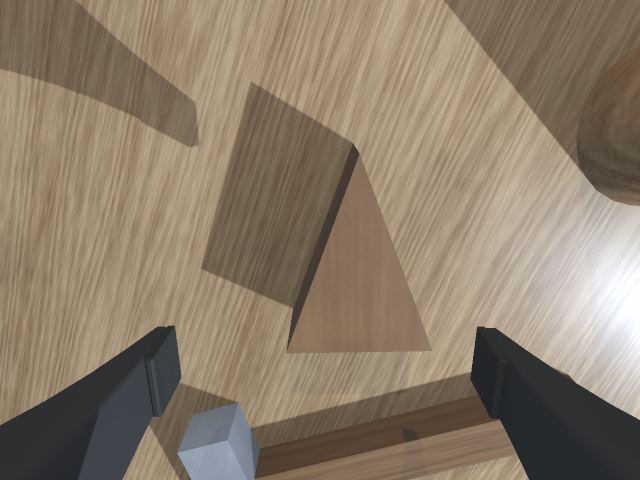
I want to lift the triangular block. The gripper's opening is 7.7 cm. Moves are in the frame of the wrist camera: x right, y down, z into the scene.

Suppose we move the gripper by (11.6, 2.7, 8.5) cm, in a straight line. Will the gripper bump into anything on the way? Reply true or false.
true

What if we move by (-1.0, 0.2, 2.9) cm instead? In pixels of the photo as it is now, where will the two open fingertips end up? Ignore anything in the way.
(179, 335) and (412, 335)

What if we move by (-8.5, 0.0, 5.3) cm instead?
(6, 315) and (204, 316)

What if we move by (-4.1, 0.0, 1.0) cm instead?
(45, 342) and (314, 343)

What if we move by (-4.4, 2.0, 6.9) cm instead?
(130, 356) and (311, 356)

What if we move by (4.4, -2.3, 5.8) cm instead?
(336, 256) and (529, 256)

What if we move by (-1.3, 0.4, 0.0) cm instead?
(131, 365) and (424, 367)
